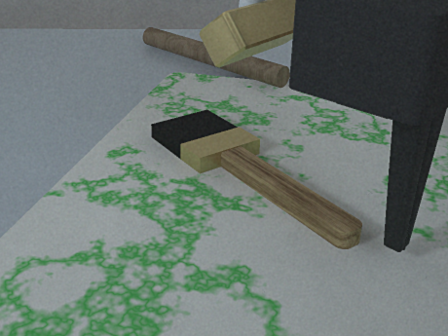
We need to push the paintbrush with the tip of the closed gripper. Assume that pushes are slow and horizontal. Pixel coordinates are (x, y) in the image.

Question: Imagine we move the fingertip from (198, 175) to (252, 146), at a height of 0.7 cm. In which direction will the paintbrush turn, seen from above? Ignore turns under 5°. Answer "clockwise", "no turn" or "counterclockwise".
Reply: counterclockwise
